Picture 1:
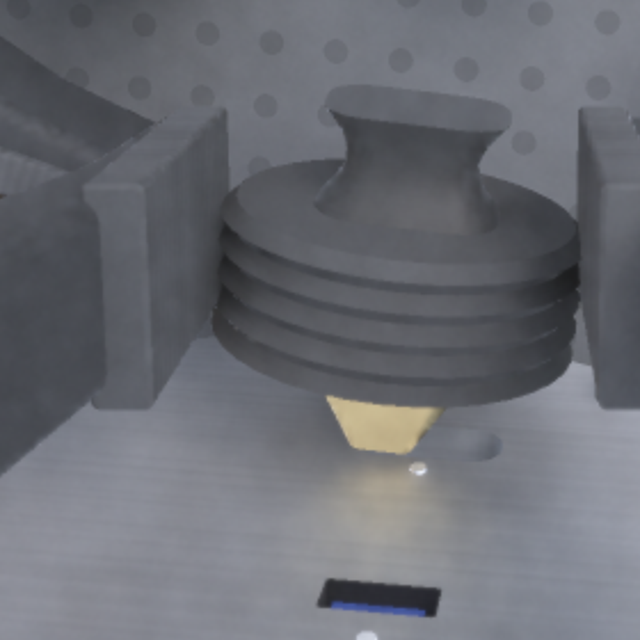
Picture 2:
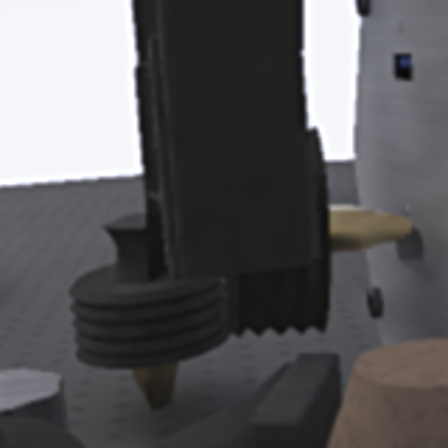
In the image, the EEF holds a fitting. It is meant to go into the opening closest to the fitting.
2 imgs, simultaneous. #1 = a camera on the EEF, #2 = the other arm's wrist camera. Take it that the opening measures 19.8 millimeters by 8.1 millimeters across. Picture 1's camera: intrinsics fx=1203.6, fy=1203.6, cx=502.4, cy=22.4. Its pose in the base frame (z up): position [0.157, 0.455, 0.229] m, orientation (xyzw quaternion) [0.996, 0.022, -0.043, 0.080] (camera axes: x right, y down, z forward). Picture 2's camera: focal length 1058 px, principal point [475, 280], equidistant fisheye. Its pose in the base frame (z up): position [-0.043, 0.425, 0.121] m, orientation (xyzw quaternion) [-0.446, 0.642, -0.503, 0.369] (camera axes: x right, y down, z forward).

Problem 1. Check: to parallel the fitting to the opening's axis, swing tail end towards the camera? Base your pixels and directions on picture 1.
No
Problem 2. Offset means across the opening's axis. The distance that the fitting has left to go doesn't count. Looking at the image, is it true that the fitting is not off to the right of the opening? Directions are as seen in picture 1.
Yes
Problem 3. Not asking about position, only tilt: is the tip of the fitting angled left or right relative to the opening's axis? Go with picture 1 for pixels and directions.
Left
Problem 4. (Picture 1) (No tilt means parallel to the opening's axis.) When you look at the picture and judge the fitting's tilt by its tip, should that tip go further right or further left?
The tip should go further right.
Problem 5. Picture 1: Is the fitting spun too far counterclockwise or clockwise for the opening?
Counterclockwise
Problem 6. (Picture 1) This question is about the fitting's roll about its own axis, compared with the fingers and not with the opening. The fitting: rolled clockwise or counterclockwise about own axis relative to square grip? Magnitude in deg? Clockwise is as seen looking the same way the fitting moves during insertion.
0°
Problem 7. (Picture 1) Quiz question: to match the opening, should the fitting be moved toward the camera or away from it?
Away from it
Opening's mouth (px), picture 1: [426, 441]
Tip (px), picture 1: [381, 444]
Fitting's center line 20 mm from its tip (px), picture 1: [397, 296]
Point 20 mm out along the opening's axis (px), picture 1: [431, 294]
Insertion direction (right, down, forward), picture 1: [-0.04, 0.99, 0.16]
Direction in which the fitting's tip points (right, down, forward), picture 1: [-0.12, 0.97, 0.20]
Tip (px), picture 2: [406, 226]
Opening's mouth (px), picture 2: [409, 246]
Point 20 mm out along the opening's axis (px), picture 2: [299, 256]
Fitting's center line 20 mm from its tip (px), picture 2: [291, 230]
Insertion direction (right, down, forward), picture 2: [0.94, -0.10, 0.32]
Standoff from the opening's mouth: 1.7 mm
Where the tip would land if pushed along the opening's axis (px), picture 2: [416, 225]
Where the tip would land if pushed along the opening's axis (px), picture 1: [380, 456]
